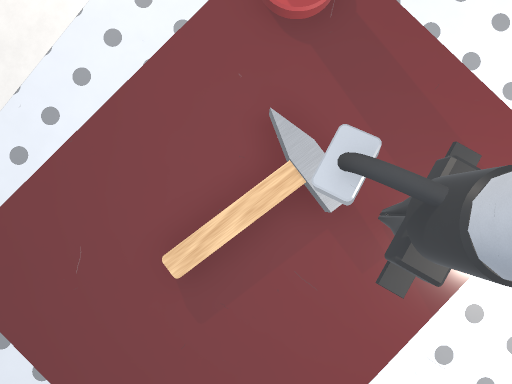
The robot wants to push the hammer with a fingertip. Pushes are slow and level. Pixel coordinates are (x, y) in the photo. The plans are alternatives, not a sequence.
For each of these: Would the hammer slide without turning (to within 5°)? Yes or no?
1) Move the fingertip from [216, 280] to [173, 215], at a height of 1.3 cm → No
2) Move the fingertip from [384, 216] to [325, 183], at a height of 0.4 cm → Yes
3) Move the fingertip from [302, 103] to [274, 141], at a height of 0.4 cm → No
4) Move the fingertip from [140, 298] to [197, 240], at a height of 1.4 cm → Yes
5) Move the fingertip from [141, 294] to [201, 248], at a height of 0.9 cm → Yes
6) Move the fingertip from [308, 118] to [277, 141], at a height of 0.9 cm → No
